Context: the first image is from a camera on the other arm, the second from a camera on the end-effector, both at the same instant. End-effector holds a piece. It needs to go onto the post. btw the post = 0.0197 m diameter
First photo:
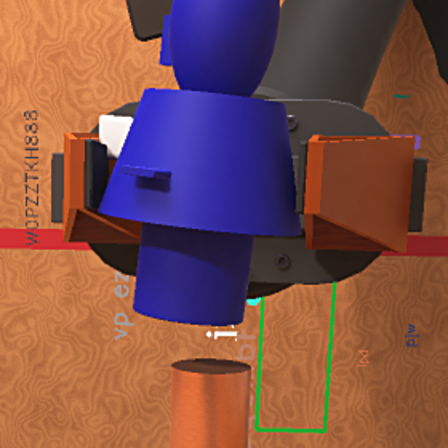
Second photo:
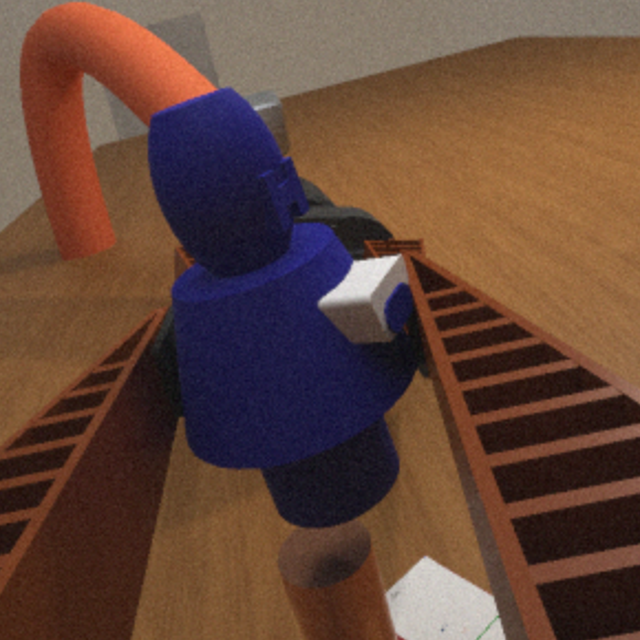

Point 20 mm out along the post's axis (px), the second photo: [300, 465]
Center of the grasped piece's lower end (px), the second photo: [337, 480]
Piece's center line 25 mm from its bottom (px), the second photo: [296, 374]
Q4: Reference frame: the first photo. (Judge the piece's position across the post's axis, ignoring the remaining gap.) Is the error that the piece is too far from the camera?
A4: No
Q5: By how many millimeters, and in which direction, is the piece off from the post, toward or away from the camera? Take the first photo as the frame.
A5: 3 mm toward the camera
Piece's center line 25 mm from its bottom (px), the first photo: [200, 209]
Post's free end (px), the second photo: [324, 549]
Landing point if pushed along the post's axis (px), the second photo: [351, 533]
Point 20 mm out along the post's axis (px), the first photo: [214, 284]
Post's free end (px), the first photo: [211, 366]
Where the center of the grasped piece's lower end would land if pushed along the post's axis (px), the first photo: [186, 367]
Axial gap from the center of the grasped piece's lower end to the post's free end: 13 mm
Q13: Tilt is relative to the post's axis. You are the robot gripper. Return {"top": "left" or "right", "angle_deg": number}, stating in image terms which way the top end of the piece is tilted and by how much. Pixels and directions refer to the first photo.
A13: {"top": "right", "angle_deg": 5}
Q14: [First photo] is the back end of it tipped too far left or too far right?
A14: right
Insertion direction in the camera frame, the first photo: [-0.01, 0.97, 0.26]
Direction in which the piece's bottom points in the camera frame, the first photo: [-0.11, 0.96, 0.27]
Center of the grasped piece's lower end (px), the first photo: [187, 315]
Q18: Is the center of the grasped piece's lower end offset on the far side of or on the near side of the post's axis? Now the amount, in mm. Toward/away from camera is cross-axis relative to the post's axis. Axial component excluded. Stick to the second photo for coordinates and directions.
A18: Far side, 2 mm
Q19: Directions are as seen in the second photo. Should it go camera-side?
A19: Yes.
